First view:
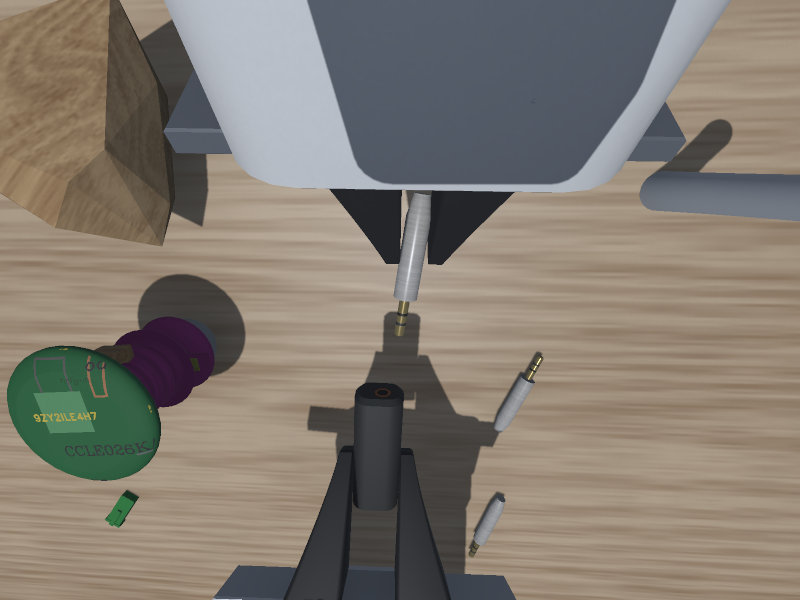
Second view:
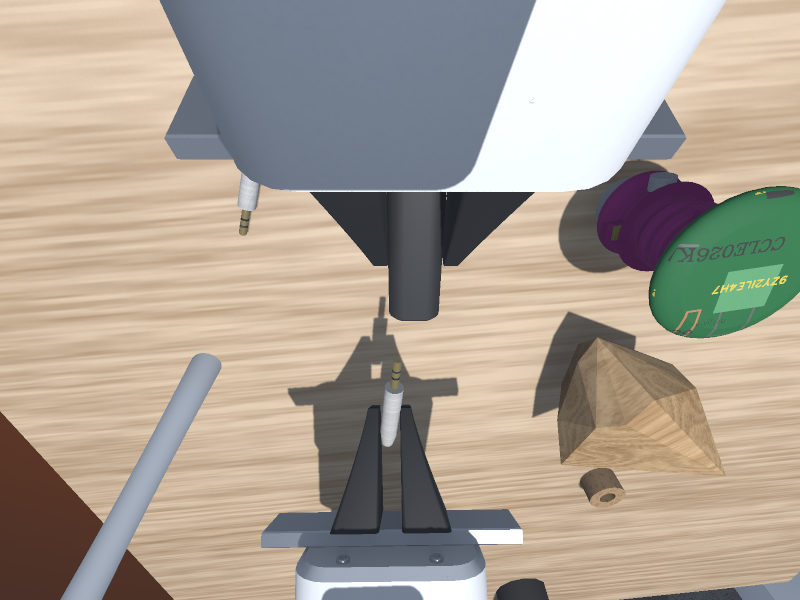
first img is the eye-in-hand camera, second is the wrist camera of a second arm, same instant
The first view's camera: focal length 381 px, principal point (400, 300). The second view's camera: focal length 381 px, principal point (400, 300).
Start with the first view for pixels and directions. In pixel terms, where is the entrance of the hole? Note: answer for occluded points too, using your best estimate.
(382, 392)

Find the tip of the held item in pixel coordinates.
(398, 334)

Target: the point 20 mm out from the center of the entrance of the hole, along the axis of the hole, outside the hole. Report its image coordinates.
(384, 342)

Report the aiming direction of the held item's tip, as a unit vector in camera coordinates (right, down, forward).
[-0.15, 0.93, 0.34]

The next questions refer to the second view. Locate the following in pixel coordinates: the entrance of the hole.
(410, 314)

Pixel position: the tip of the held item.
(397, 360)

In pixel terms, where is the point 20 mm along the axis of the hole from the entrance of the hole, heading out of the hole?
(409, 356)

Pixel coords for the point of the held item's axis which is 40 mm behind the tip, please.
(388, 430)

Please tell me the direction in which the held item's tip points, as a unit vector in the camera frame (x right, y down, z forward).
[0.10, -0.86, -0.50]

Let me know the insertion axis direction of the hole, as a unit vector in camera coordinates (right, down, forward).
[0.00, -0.84, -0.54]

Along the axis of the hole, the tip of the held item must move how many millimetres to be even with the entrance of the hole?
23 mm

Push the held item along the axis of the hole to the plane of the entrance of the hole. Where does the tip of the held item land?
(397, 313)

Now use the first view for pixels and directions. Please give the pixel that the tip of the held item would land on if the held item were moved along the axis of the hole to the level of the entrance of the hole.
(395, 392)

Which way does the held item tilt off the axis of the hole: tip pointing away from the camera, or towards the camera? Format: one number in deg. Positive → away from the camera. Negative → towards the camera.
2

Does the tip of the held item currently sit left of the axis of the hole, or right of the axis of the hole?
right

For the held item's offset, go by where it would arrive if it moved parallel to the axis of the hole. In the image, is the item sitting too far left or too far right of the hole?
Right

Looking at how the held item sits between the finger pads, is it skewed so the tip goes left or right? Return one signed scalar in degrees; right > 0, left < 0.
-8

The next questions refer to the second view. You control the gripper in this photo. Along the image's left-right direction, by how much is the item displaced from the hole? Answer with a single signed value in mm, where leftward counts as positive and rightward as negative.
+5 mm

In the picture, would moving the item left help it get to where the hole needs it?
No
